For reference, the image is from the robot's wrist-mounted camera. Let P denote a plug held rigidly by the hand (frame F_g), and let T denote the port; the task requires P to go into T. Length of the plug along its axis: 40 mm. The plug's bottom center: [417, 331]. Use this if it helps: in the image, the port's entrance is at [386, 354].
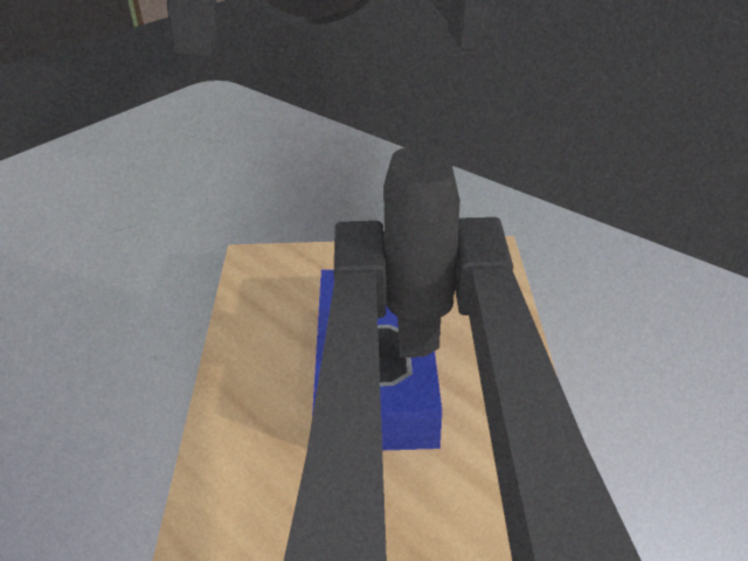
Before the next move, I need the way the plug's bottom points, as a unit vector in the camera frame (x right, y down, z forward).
[0.01, 0.81, 0.58]
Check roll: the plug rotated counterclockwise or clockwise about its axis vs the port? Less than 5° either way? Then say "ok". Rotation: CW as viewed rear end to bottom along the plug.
ok
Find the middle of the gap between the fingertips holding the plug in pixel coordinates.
[417, 244]
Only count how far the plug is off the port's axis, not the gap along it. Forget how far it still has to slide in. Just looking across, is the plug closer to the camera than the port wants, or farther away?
closer
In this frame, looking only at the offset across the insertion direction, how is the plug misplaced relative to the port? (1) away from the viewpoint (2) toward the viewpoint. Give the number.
2
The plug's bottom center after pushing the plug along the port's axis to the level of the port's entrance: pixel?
[416, 367]
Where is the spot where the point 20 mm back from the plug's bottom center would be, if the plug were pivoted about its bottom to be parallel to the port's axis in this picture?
[419, 256]
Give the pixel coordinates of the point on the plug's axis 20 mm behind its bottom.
[419, 253]
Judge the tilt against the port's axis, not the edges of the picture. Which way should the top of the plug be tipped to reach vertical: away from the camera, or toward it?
toward
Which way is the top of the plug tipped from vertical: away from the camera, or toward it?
away
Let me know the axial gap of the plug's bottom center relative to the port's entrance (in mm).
11
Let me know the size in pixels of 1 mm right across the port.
4.4
